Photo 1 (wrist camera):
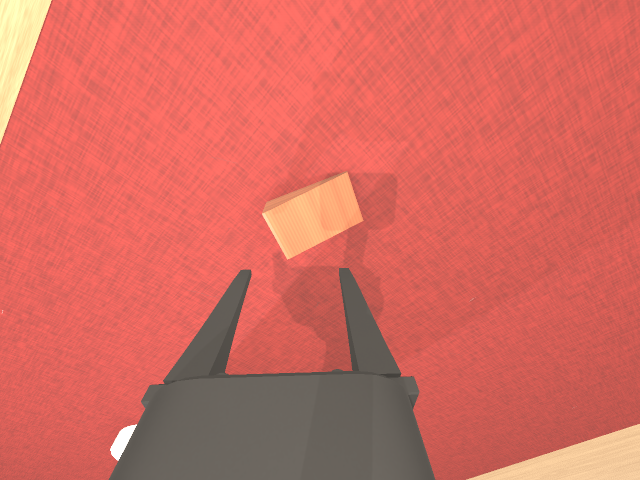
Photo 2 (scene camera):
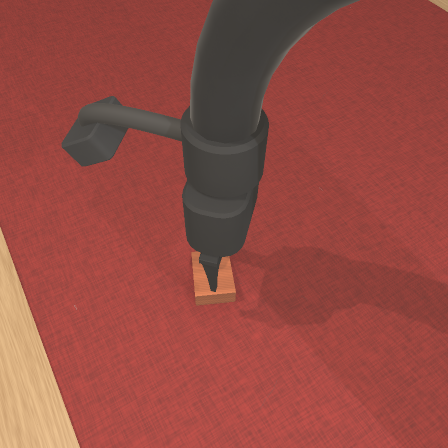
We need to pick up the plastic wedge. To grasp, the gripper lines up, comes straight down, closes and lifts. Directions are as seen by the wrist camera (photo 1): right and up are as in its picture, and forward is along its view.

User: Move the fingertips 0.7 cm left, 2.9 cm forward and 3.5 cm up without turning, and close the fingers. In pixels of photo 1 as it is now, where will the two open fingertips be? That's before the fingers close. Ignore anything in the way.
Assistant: (253, 215) and (326, 215)

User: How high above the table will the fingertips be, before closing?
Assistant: 1.2 cm

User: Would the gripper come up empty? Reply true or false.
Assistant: true
